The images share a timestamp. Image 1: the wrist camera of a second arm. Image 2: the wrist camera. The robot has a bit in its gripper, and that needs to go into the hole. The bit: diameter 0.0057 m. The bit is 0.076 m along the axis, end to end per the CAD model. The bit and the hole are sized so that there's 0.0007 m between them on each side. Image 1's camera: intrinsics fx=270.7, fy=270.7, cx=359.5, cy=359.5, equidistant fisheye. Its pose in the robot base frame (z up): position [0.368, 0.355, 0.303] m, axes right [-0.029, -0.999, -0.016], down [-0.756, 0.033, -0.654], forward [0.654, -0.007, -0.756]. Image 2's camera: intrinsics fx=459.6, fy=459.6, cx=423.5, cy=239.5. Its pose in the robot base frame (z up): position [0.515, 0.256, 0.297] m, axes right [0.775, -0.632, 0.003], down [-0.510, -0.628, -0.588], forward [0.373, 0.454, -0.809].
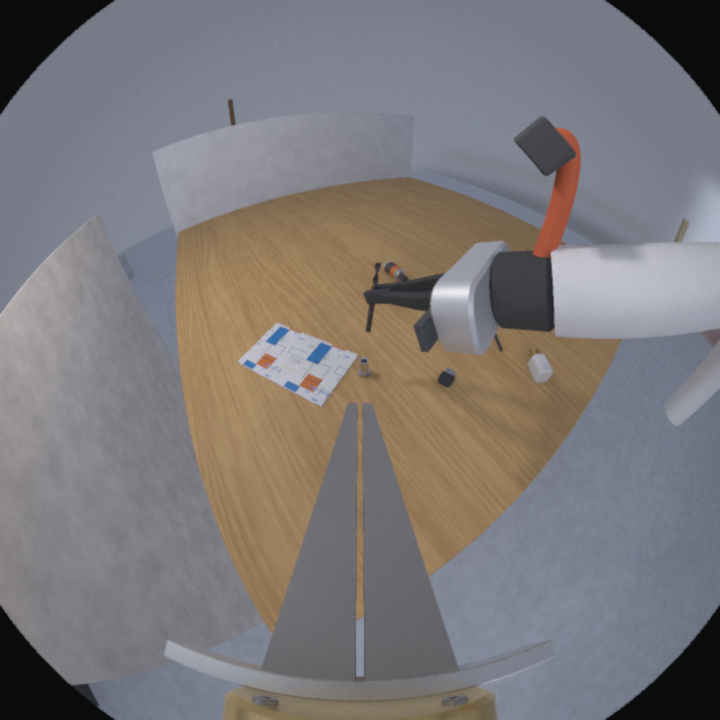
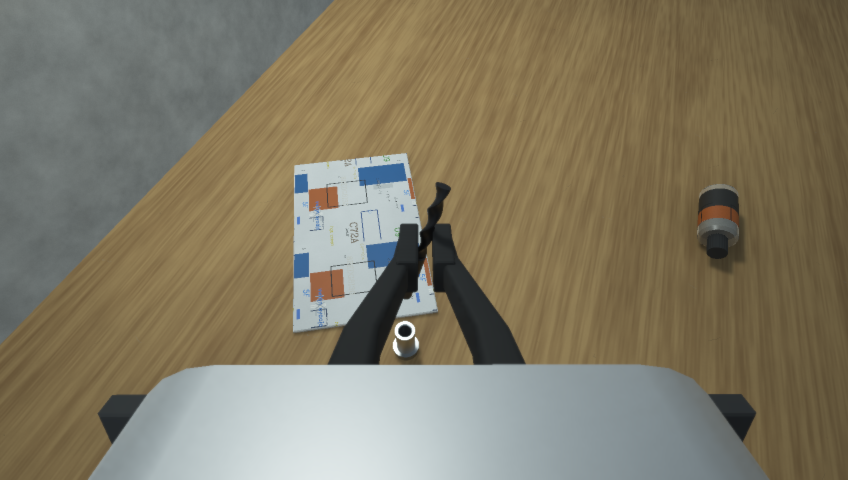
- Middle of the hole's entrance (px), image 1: (364, 360)
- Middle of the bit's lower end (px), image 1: (368, 331)
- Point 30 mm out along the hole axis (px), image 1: (363, 342)
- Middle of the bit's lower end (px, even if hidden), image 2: (405, 294)
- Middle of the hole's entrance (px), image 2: (404, 330)
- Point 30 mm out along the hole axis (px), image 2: (403, 305)
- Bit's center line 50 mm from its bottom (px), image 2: (427, 231)
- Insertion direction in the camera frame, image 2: [0.00, 0.59, 0.81]
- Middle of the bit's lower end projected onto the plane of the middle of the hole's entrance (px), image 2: (408, 337)
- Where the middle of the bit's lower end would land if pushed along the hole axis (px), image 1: (367, 361)
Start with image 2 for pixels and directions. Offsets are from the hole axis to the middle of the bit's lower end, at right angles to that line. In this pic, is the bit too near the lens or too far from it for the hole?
Too near
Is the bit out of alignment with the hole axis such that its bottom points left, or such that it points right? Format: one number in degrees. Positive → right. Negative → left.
-11
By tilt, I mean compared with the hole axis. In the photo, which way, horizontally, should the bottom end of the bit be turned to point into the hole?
Right
